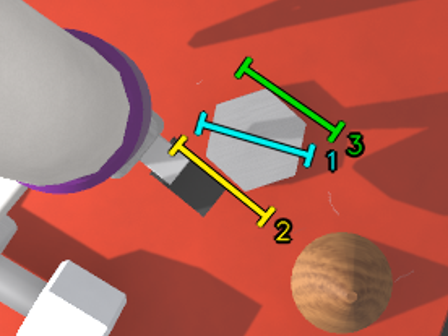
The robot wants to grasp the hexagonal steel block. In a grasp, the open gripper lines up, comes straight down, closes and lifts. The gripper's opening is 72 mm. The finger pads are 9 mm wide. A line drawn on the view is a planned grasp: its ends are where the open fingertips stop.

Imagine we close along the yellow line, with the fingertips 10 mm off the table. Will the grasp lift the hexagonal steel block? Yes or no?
No
